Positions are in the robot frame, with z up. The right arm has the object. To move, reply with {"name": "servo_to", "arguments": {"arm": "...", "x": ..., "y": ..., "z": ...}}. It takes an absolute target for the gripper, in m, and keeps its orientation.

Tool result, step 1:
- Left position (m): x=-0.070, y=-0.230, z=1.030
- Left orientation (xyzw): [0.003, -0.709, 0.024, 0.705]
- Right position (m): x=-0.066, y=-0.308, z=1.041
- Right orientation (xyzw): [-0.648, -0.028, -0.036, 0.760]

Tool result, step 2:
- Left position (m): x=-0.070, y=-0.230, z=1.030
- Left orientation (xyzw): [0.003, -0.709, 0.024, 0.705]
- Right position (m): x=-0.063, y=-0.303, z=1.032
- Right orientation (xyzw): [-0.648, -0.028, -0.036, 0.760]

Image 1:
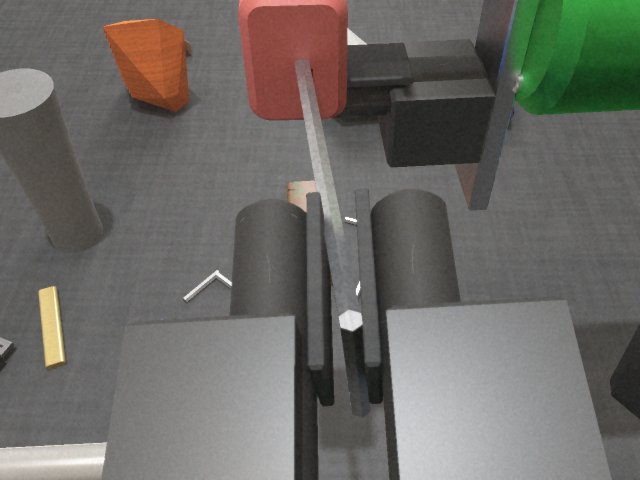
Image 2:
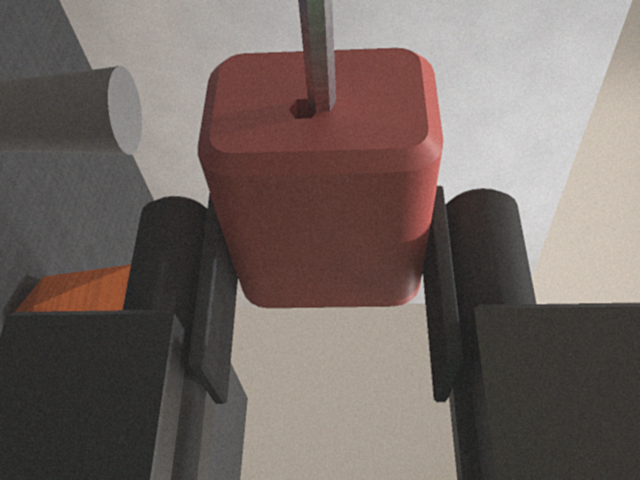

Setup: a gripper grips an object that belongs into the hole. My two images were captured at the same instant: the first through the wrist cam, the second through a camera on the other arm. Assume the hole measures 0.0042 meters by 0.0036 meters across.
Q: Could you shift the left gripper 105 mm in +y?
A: {"name": "servo_to", "arguments": {"arm": "left", "x": -0.070, "y": -0.125, "z": 1.030}}

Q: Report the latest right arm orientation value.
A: [-0.648, -0.028, -0.036, 0.760]
